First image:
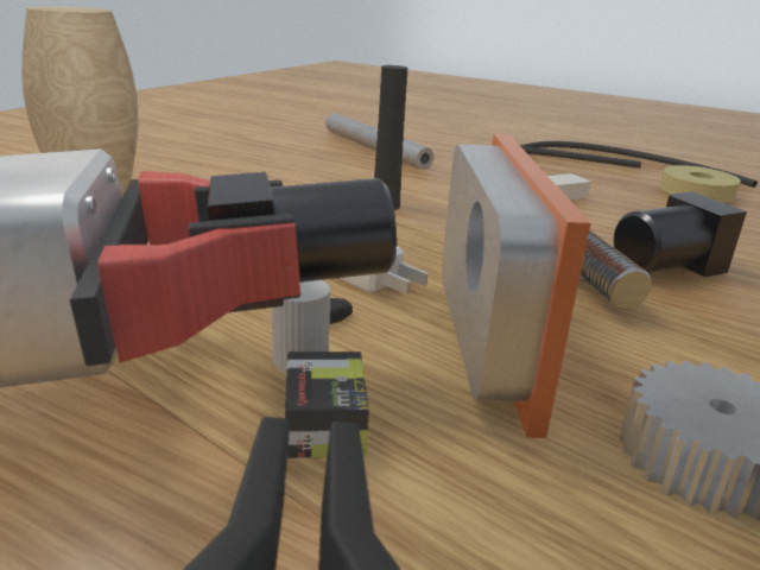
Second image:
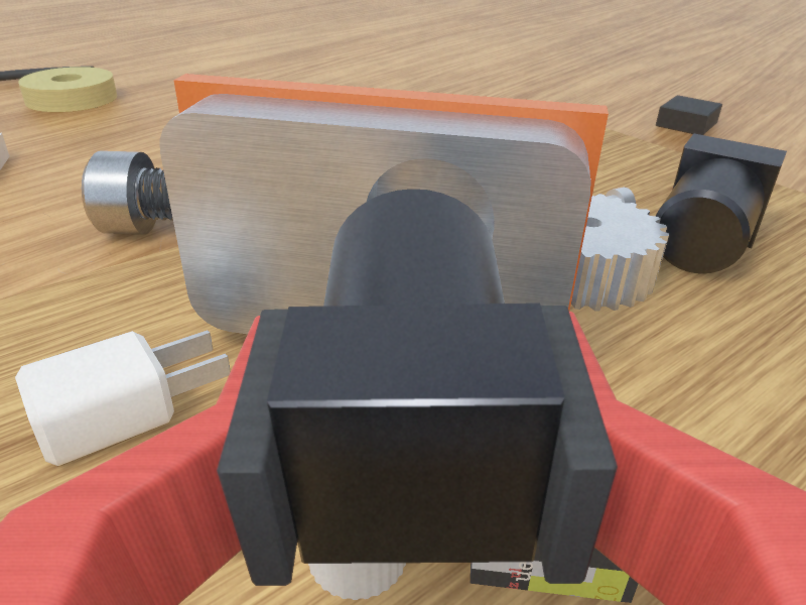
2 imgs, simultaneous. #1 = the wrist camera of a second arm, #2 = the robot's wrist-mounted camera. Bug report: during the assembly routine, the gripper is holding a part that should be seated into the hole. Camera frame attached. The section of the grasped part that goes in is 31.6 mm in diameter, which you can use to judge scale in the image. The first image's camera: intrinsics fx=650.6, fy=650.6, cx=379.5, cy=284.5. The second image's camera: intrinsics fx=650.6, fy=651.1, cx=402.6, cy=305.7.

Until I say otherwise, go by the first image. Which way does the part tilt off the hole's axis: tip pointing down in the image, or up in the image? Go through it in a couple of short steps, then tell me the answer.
Tip at [387, 225]
30 mm back along its center line: [297, 234]
If it were straight, that would be at [296, 221]
The difference has a component of 12.8 px down in the image
At about 3.06 px/mm, that's 12.8 / 3.06 = 4.2 mm
Its tail end leans asin(4.2 / 30) = 8° that way, so its tip points up in the image
=> up
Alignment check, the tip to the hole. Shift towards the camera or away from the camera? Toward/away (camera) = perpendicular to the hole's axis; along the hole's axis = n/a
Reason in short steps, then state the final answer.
The first image: tip at [387, 225], hole at [474, 247]
The second image: tip at [413, 255], hole at [428, 221]
Let g be the gap along the axis, d the offset away from the first image's camera, and s the offset downward in the first image
s ≈ -6.3 mm
In the first image it looks 29.1 mm out along the axis: 0.98 g + 0.19 d = 29.1
In the second image it looks -0.5 mm across the axis (right is positive): -0.8 d + 0.6 s = -0.5
Solving: g = 30.5 mm, d = -4.1 mm
=> away
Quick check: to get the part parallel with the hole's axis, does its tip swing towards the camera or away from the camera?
towards
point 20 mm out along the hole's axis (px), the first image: [416, 245]
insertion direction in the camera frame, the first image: [1.00, 0.04, 0.05]
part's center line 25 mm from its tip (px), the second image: [414, 339]
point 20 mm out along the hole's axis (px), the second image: [413, 261]
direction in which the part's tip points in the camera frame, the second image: [0.00, -0.62, 0.79]
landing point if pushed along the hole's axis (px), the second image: [436, 193]
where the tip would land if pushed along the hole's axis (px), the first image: [477, 229]
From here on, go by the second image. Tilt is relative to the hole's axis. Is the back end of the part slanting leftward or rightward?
It slants rightward.
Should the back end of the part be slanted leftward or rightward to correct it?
It should be slanted leftward.
